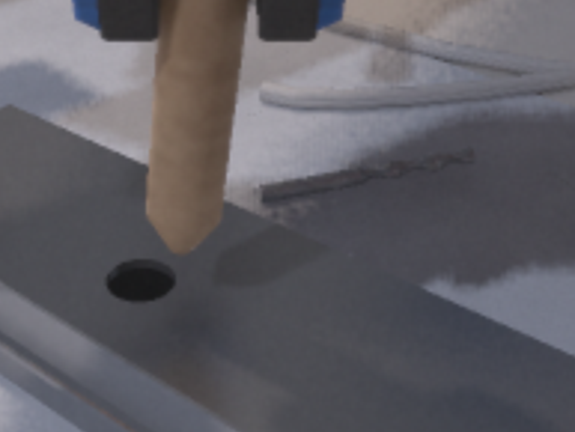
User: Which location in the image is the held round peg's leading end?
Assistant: (180, 246)
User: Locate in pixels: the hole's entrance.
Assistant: (140, 280)
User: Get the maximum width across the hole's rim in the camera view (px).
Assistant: 70
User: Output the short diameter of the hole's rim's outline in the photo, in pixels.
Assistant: 43
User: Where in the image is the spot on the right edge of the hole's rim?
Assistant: (175, 278)
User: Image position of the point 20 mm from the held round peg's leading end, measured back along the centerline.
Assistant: (191, 129)
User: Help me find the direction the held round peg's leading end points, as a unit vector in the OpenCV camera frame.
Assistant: [-0.09, 0.78, 0.62]
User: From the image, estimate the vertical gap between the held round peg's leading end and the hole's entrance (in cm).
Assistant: 1.1
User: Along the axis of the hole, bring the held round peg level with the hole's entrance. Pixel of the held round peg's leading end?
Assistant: (181, 305)
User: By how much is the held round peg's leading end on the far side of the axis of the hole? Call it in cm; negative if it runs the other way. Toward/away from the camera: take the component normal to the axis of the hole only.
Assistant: -0.7
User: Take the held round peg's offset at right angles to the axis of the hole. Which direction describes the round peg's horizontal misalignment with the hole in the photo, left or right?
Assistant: Right
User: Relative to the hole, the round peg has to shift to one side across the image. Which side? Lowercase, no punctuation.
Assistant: left
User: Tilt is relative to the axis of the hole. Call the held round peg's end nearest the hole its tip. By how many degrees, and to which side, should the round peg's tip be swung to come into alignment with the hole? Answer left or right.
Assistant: 5 degrees, right
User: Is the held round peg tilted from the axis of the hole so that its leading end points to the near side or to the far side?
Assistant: far side
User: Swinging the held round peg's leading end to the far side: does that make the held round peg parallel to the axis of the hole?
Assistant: no
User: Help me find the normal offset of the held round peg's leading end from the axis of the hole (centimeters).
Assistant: 0.9
